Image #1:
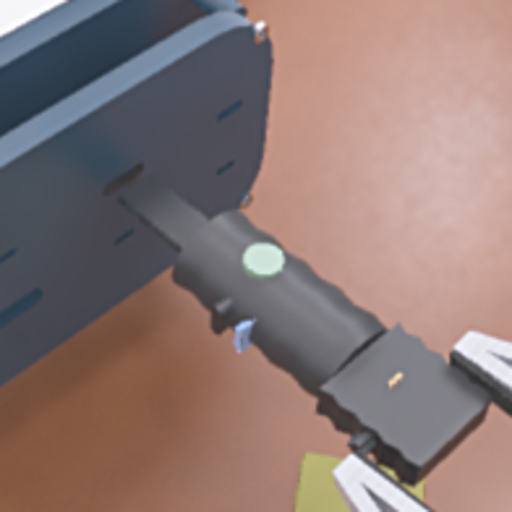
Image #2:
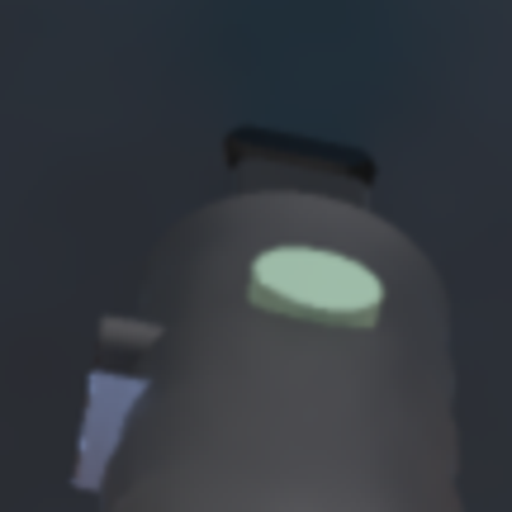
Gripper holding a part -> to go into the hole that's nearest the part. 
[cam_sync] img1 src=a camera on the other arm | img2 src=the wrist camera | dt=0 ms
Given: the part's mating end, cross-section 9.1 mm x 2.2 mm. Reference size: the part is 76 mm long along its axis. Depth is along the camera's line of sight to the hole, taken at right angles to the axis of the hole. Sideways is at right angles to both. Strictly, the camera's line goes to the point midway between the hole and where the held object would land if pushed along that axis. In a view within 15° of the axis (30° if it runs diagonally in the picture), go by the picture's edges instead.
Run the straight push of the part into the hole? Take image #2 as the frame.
Yes. It's lined up and straight, so push it straight in.

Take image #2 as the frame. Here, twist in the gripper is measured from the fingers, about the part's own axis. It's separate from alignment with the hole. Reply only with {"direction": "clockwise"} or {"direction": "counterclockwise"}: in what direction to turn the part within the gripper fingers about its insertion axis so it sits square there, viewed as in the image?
{"direction": "counterclockwise"}

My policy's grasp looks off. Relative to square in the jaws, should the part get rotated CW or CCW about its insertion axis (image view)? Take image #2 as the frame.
CCW
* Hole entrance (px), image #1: [123, 179]
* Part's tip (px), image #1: [135, 188]
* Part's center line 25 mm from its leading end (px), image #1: [230, 265]
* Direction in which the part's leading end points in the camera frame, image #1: [-0.70, -0.53, 0.49]
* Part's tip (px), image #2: [302, 183]
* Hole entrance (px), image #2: [299, 161]
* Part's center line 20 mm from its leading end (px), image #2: [294, 316]
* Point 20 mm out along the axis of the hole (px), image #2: [290, 290]
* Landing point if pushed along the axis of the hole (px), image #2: [303, 166]
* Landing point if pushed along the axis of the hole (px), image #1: [125, 179]

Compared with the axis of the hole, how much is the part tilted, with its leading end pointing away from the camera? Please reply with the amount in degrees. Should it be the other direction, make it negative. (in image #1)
0
